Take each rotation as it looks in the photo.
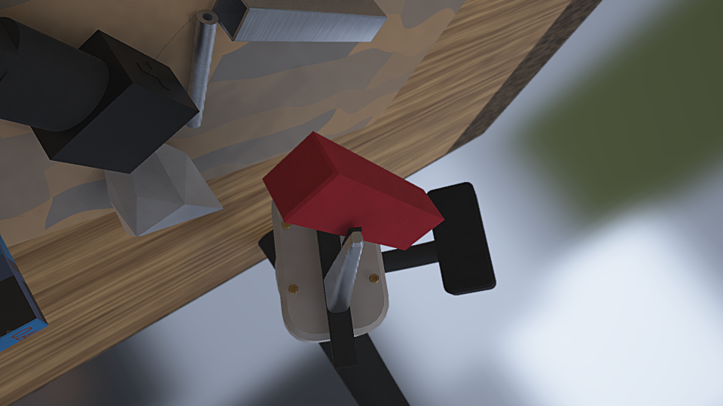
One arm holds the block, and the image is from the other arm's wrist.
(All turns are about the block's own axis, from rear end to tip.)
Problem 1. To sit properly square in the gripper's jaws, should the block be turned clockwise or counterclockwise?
clockwise
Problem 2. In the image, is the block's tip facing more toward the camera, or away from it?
toward
